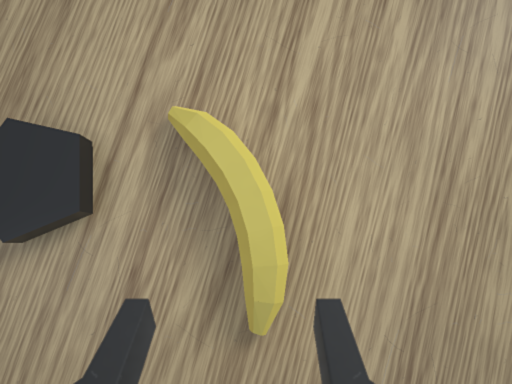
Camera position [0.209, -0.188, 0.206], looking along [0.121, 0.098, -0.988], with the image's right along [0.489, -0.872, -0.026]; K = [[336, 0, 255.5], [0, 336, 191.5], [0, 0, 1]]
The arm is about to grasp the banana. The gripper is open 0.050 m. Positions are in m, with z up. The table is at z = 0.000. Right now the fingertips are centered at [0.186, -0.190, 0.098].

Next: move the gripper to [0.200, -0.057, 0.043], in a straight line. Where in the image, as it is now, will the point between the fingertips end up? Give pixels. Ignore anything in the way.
[32, 134]

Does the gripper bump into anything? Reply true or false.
false

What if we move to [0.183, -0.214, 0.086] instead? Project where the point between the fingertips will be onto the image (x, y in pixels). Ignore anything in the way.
[295, 350]

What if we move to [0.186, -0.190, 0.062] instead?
[242, 296]

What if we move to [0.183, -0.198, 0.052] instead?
[255, 306]

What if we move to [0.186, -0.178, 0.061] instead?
[216, 279]
